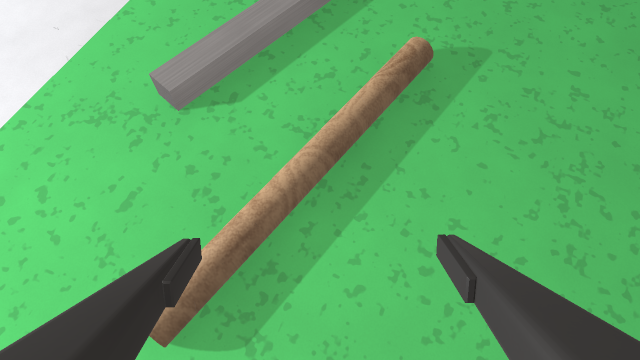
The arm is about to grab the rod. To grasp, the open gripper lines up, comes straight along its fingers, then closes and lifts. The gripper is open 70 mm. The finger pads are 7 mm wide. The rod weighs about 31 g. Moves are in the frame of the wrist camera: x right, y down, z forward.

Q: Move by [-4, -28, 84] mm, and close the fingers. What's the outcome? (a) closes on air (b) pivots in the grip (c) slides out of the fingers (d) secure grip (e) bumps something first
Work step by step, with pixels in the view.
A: Open fingertips: [239, 164] and [381, 162]
Their height above the table: 13 mm
Way in: clear.
The fingers overlap it by 10 mm from their tips.
They meet a corner or a slope.
That's too steep for friction to hold.
Answer: c

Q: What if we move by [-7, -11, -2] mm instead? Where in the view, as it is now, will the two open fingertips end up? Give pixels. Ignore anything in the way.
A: [176, 211] and [415, 207]

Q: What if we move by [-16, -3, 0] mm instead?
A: [146, 238] and [381, 235]

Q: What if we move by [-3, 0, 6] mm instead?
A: [195, 245] and [419, 241]

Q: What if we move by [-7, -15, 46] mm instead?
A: [214, 192] and [388, 189]
